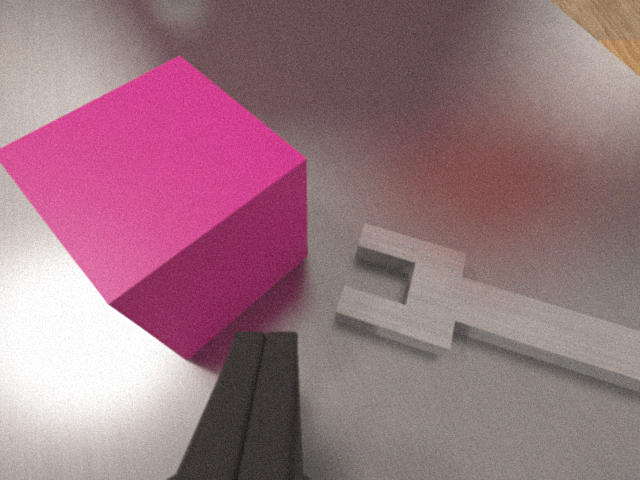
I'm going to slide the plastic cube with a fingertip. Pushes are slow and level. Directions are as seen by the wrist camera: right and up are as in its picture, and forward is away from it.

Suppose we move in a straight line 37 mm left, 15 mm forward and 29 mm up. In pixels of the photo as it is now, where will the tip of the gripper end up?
(138, 235)

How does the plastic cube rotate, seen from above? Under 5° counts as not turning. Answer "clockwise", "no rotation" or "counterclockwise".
clockwise

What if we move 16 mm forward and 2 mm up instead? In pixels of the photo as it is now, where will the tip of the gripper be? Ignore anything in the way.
(275, 335)

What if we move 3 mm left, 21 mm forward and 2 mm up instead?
(265, 330)

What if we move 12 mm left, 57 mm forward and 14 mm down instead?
(256, 348)

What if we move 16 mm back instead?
(255, 386)

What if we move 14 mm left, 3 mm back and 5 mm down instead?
(202, 383)
